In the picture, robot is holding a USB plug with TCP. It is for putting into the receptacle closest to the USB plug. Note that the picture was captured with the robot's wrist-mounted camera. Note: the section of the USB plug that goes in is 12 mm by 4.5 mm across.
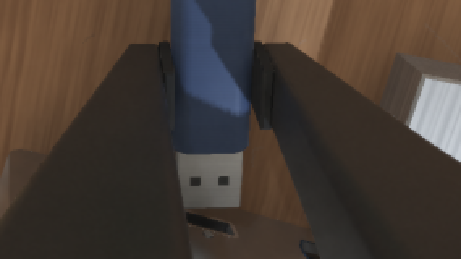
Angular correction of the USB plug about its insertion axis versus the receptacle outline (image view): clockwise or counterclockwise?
counterclockwise
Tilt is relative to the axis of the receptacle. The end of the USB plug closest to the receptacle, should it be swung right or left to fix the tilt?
It should be swung left.
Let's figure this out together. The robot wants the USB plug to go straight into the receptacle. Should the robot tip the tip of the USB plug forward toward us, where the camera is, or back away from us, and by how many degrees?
Forward toward us, 9 degrees.
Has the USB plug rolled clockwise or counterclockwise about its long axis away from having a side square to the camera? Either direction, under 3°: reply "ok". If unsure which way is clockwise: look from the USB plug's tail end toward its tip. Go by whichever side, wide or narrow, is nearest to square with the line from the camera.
Counterclockwise
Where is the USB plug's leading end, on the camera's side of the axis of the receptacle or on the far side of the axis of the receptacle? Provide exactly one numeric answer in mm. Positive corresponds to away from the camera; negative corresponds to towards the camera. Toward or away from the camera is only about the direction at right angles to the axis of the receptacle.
-0.8
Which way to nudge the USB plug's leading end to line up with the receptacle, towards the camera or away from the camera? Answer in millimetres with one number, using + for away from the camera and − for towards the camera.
0.8
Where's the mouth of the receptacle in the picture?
(202,221)
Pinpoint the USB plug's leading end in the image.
(207,202)
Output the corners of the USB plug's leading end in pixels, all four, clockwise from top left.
(174,197), (237,196), (240,207), (176,209)
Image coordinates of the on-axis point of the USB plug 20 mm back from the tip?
(210,104)
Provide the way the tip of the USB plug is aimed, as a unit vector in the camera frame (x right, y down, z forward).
[-0.02, 0.91, 0.42]
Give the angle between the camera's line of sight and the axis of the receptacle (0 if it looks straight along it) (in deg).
68
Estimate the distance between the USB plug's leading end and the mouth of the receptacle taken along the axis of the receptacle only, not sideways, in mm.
4.3
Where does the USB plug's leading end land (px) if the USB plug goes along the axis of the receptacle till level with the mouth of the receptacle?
(198,222)
